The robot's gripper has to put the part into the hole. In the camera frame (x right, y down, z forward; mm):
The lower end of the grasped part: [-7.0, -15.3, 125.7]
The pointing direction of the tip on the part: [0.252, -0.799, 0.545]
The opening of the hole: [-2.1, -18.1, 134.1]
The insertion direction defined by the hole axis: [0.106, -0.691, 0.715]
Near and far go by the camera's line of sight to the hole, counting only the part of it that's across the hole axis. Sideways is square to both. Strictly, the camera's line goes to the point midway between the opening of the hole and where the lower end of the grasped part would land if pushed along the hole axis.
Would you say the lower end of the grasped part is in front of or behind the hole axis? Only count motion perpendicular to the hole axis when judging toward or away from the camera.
in front
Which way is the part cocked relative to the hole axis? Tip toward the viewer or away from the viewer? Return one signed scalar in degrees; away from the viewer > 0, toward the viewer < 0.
-13
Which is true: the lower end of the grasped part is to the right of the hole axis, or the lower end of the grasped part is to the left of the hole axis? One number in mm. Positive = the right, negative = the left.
-5
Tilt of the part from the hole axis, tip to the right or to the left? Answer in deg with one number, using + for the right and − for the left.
6
